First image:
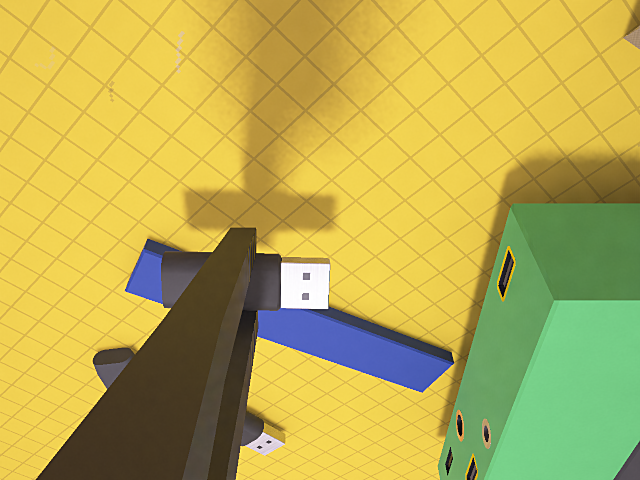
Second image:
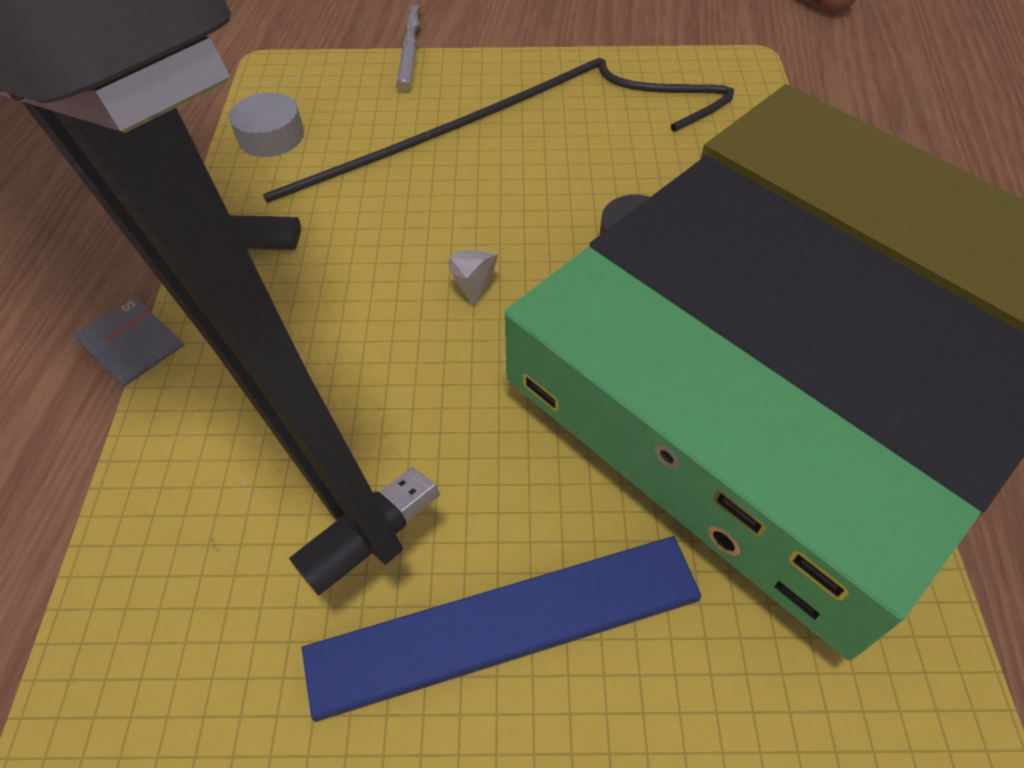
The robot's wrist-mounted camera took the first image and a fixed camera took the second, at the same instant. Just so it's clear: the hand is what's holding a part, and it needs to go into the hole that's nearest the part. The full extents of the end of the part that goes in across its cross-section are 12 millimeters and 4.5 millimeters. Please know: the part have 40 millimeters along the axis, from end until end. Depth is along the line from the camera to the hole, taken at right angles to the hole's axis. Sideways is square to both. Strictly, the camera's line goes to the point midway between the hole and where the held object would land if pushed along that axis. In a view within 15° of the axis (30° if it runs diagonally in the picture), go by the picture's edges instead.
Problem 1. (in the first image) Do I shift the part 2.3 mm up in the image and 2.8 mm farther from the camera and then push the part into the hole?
No. Turn the part 22° clockwise, as seen from its back end. Then make that move, and push it straight in.

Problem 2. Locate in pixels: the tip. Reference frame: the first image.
(329,283)

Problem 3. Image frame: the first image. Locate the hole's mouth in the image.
(505,274)

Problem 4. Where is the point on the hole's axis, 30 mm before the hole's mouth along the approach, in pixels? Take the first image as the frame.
(387,274)

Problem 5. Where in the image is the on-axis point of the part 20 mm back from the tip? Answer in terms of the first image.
(247,281)

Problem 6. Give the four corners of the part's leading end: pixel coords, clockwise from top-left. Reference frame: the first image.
(329,257), (330,263), (328,309), (327,302)

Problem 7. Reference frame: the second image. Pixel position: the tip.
(426,480)

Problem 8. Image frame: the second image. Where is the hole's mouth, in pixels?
(540,392)

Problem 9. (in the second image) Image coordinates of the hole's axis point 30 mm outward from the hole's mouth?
(467,453)

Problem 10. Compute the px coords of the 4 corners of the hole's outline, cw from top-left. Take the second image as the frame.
(525,375), (555,400), (555,409), (525,385)

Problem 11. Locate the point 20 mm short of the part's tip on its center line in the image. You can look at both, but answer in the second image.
(367,526)

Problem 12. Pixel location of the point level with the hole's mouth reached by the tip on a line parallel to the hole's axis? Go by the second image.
(540,385)

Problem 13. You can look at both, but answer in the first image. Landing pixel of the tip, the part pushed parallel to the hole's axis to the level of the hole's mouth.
(510,283)

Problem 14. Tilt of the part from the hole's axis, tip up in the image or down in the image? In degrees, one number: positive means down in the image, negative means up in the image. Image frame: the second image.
2

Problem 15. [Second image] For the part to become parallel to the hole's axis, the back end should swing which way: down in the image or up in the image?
down
